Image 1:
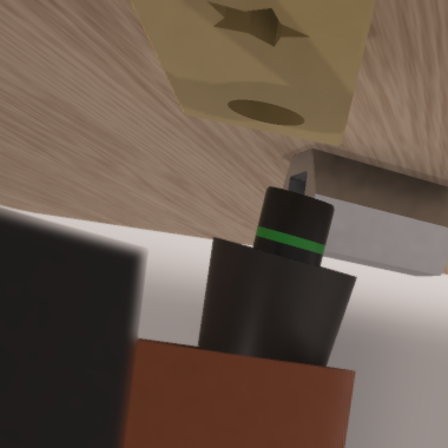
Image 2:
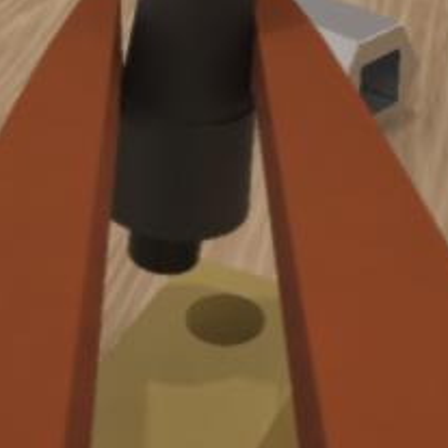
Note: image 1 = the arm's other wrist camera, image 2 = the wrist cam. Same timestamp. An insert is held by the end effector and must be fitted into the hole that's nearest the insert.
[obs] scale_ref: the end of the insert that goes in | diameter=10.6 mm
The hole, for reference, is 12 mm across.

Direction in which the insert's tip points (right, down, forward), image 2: [-0.11, 0.94, 0.32]

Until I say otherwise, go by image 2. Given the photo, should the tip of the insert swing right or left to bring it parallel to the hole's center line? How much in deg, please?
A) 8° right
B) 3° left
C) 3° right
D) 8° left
A

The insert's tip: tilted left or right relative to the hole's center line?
Left
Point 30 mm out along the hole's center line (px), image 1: (241, 303)
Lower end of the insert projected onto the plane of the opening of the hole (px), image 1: (312, 113)
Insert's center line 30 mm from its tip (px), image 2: (188, 65)
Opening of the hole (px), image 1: (266, 113)
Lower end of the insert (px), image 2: (162, 254)
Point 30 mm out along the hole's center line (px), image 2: (223, 142)
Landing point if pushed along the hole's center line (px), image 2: (165, 326)
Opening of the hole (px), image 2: (225, 318)
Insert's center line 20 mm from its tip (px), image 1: (270, 322)

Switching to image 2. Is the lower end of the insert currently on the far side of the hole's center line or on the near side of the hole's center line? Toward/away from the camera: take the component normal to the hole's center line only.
Near side

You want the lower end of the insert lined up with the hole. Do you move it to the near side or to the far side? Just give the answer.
Far side
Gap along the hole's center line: 13 mm
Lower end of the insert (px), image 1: (301, 196)

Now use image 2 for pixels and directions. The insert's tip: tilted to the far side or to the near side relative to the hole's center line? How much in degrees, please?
Near side, 3°

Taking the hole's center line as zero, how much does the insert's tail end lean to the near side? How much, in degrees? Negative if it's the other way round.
-3

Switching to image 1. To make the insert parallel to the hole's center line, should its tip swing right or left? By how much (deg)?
Left, 6°

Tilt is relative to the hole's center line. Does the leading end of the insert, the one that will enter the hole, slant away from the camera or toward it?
toward

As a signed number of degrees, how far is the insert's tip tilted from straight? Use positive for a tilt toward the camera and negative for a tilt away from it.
+6°
